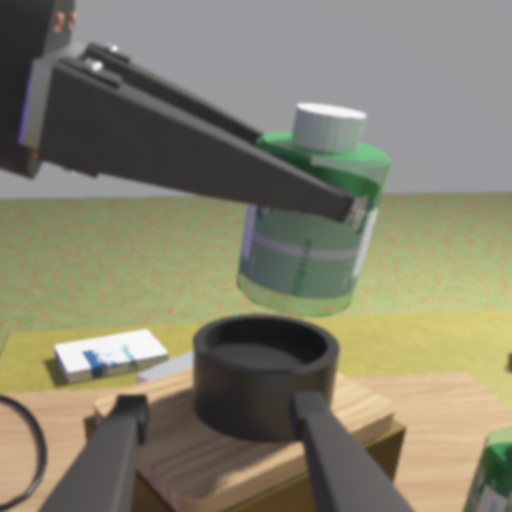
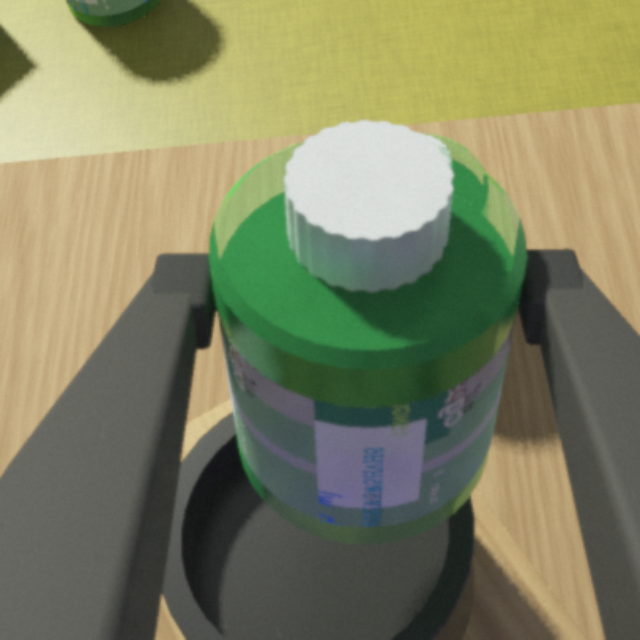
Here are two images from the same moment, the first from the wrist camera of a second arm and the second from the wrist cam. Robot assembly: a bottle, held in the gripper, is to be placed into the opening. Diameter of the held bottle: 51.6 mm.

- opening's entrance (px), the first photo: (265, 340)
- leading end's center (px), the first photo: (292, 292)
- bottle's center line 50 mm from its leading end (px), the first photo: (317, 176)
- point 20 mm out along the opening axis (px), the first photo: (268, 302)
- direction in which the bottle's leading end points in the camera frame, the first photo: [-0.11, 0.82, 0.56]
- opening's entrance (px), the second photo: (313, 525)
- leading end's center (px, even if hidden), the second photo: (364, 431)
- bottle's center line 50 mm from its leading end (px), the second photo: (367, 275)
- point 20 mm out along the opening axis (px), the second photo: (302, 489)
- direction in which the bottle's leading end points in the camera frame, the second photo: [0.00, 0.67, 0.75]
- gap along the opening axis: 29.7 mm
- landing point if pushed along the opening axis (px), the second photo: (374, 489)
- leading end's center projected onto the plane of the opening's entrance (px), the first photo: (287, 352)

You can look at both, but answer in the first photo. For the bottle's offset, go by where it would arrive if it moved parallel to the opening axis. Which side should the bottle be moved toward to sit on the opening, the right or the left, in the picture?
left

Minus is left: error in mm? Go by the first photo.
10.8 mm

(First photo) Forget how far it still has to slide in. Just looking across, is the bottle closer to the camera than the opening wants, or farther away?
closer

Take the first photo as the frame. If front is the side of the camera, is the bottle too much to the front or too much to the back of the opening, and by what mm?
Too much to the front, 11.7 mm.

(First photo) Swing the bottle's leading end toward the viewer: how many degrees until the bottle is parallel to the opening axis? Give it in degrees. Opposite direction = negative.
4

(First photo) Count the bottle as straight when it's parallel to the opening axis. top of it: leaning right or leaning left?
right

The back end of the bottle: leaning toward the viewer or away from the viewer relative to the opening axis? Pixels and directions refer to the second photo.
away

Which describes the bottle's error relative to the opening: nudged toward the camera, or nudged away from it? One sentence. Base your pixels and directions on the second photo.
It's nudged away from the camera.

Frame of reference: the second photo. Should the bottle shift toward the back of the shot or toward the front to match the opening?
Toward the front
